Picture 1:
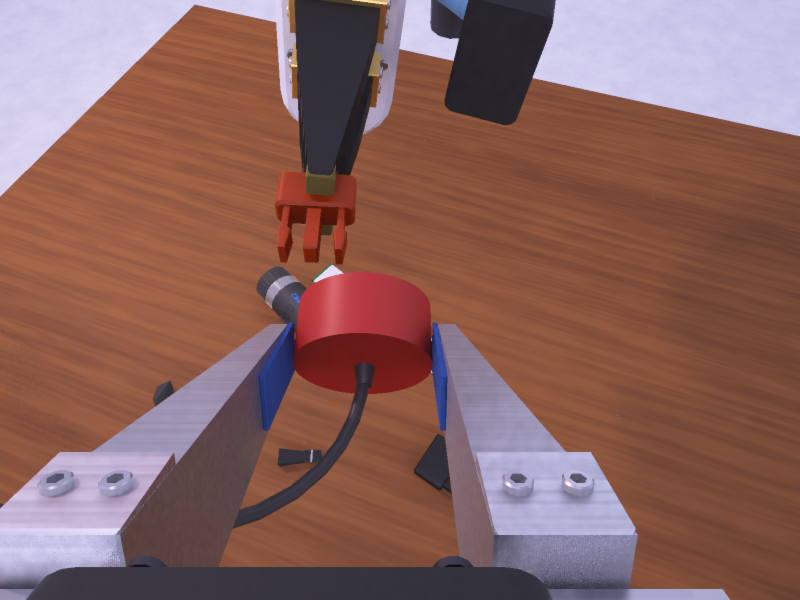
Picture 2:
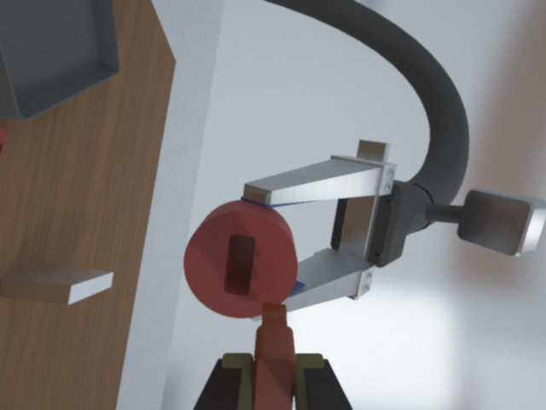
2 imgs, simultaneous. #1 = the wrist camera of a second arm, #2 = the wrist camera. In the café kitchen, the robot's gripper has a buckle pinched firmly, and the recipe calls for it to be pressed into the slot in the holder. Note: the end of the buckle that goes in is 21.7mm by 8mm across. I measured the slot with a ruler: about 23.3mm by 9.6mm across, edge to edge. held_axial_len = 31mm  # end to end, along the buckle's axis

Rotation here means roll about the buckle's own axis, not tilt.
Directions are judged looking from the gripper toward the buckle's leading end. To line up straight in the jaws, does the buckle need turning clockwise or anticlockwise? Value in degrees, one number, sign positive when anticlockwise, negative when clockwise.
3
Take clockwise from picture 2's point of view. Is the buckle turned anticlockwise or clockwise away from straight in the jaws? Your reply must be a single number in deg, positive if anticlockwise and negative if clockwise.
-3
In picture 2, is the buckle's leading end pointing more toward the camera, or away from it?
Away
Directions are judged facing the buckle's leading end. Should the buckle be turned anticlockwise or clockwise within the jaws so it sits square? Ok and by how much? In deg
Clockwise, 3°
